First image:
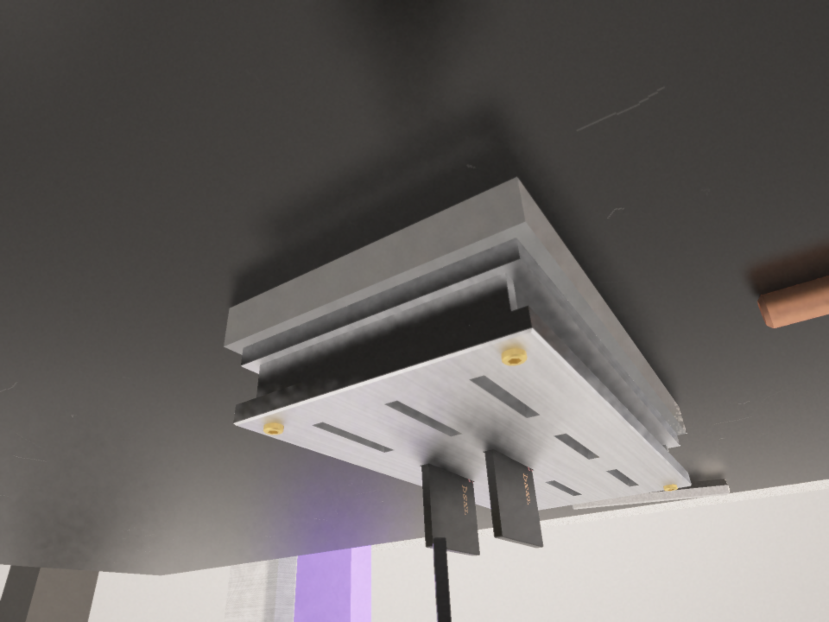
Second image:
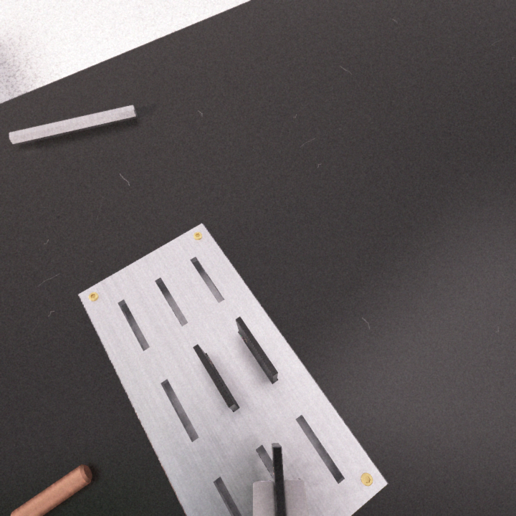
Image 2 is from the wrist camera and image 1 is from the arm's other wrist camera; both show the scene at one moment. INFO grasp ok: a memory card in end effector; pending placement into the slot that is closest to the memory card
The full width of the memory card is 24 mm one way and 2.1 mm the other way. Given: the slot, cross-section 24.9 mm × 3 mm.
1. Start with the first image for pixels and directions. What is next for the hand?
Turn the memory card 31 degrees counterclockwise, as seen from its tail end. Shift the memory card 0.9 mm left. Then push it straight in.
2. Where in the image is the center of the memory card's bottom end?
(438, 547)
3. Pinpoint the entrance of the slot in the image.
(426, 420)
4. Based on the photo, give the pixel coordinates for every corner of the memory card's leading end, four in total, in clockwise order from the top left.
(432, 537), (445, 536), (443, 556), (433, 556)
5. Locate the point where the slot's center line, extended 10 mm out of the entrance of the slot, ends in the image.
(429, 470)
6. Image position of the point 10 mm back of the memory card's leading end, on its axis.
(442, 611)
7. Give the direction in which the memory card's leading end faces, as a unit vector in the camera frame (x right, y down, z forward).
[-0.04, -0.86, 0.51]
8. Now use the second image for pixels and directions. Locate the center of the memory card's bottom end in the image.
(277, 489)
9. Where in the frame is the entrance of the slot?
(278, 480)
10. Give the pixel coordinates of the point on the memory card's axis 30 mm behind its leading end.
(280, 508)
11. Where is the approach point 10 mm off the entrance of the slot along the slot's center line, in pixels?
(279, 483)
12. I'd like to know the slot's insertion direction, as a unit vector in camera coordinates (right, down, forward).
[0.03, 0.43, 0.90]
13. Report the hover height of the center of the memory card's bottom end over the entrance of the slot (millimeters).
23.8 mm
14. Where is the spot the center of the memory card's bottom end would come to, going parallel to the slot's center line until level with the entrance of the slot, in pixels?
(276, 479)
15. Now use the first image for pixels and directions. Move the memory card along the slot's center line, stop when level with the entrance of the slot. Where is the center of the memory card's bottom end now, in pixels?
(431, 420)
